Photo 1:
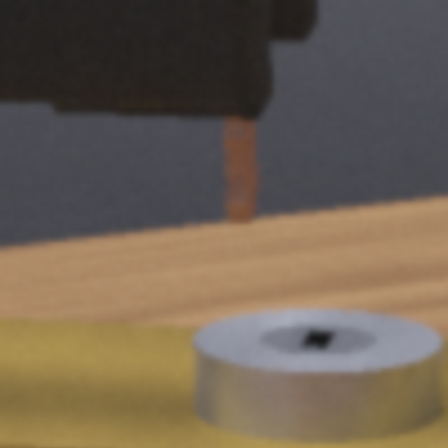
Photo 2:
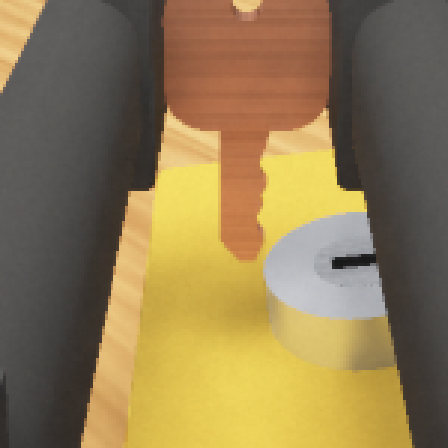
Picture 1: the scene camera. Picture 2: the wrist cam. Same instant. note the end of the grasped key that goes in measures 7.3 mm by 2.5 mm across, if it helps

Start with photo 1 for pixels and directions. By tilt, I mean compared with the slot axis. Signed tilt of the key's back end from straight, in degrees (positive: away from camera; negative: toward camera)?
-6°
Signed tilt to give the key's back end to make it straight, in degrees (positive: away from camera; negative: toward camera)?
+6°
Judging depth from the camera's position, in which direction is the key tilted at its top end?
Toward the camera's position
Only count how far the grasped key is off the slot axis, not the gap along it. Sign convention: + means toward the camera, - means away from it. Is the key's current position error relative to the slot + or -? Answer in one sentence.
The error is -.
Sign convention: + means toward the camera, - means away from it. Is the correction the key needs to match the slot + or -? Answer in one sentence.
The correction is +.
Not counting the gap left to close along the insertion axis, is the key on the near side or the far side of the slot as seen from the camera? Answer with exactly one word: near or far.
far
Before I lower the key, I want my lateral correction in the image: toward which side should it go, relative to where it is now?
The right.
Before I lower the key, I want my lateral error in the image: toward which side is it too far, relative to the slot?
The left.
